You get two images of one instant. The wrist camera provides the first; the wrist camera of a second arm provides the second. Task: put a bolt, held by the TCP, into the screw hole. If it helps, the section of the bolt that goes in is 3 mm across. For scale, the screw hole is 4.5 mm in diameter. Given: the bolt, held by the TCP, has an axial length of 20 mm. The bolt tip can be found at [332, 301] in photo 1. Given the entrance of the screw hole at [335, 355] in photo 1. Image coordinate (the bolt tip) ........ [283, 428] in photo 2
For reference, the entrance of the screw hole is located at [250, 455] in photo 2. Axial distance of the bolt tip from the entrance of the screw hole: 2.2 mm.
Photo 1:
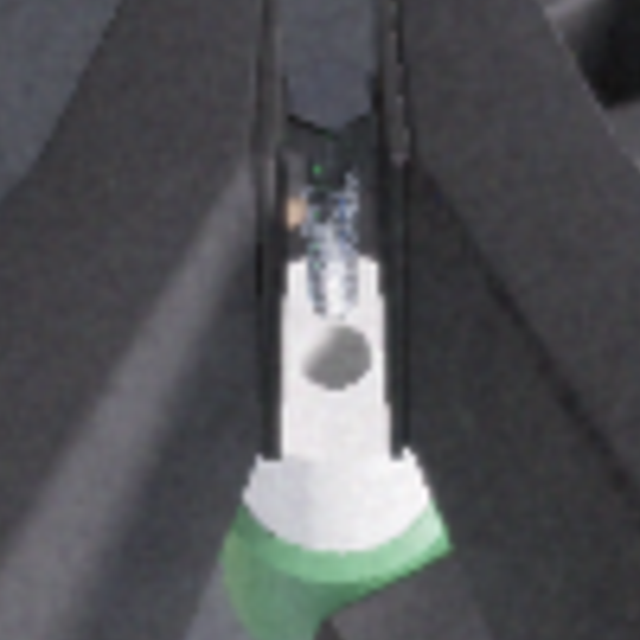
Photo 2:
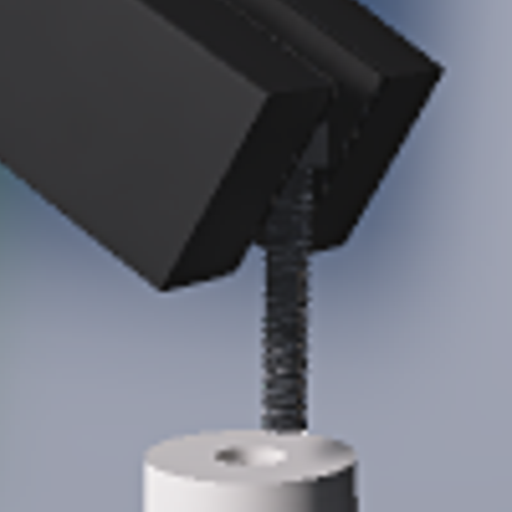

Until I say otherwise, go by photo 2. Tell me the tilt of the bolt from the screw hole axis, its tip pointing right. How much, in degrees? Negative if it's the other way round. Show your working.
Tip at [283, 428]
10 mm back along its center line: [286, 278]
If it were straight, that would be at [282, 277]
The difference has a component of 4.9 px right
At about 16.13 px/mm, that's 4.9 / 16.13 = 0.3 mm
Its back end leans asin(0.3 / 10) = 2° that way, so its tip points left
So: -2
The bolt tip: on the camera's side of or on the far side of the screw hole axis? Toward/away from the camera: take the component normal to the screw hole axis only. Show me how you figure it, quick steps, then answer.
Photo 2: tip at [283, 428], screw hole at [250, 455]
Photo 1: tip at [332, 301], screw hole at [335, 355]
Let g be the gap along the axis, d the offset away from photo 2's camera, and s the offset to the right in photo 2
s ≈ 2.1 mm
In photo 2 it looks 1.7 mm out along the axis: 0.96 g + 0.27 d = 1.7
In photo 1 it looks -0.1 mm across the axis (right is positive): -0.83 d - 0.56 s = -0.1
Solving: g = 2.1 mm, d = -1.3 mm
So: camera's side
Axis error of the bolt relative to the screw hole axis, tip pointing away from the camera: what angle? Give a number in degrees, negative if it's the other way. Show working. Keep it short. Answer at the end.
Tip at [283, 428]
10 mm back along its center line: [286, 278]
If it were straight, that would be at [282, 277]
The difference has a component of 0.6 px towards the camera
At about 2.81 px/mm, that's 0.6 / 2.81 = 0.2 mm
Its back end leans asin(0.2 / 10) = 1° that way, so its tip points away from the camera
So: 1
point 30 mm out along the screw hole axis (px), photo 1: [331, 60]
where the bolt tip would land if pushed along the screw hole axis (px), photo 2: [284, 460]
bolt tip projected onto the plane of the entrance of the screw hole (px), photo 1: [332, 318]
